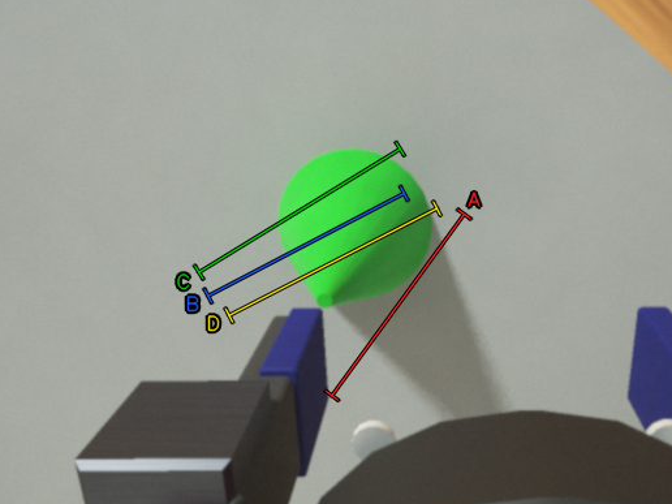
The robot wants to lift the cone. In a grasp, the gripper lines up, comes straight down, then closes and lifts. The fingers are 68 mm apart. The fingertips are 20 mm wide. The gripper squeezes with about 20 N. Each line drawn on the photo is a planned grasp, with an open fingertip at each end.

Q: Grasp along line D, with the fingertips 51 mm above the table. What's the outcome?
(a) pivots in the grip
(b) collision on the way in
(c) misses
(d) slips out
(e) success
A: e
